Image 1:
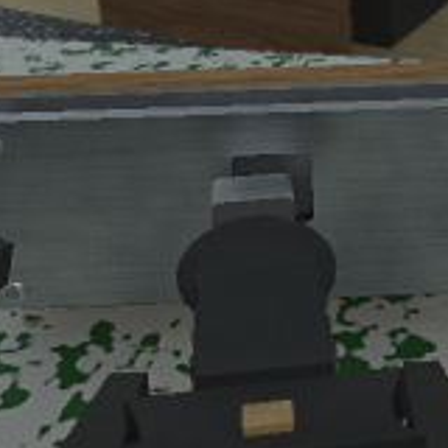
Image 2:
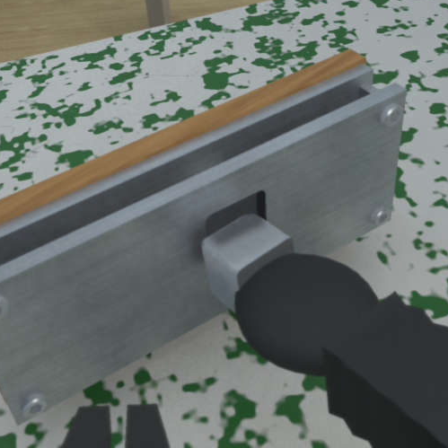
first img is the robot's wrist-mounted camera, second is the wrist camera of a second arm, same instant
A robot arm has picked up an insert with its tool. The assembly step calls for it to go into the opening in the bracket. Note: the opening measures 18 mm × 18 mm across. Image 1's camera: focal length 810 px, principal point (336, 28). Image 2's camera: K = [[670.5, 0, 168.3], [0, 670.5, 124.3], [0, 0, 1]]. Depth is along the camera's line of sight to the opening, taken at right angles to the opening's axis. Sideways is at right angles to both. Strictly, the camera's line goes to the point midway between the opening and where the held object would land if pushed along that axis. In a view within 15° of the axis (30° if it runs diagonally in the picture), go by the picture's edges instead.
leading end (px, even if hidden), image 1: (252, 207)
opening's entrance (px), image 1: (273, 189)
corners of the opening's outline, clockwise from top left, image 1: (230, 155), (311, 152), (314, 222), (236, 224)
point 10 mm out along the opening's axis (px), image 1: (271, 213)
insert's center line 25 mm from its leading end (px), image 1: (256, 260)
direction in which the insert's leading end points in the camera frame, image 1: [-0.13, -0.21, 0.97]
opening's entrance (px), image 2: (237, 227)
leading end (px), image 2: (227, 249)
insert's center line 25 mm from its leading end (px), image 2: (296, 302)
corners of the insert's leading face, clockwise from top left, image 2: (200, 241), (246, 213), (253, 256), (209, 284)
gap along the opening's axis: 2.3 mm
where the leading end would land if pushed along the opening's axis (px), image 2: (223, 243)
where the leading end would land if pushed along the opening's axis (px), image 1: (253, 201)

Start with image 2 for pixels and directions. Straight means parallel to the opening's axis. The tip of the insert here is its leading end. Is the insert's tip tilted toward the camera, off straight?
No.

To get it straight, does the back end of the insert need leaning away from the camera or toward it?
Away from the camera

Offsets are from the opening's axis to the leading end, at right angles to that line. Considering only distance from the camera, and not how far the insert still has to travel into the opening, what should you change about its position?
Move it closer to the camera

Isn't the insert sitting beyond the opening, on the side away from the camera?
Yes

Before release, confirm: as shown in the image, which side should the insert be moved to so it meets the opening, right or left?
Right

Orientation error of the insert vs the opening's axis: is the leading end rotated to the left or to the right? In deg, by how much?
left, 9°

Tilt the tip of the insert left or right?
Right

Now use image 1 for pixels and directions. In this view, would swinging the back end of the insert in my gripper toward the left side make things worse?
No

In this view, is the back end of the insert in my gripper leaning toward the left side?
No
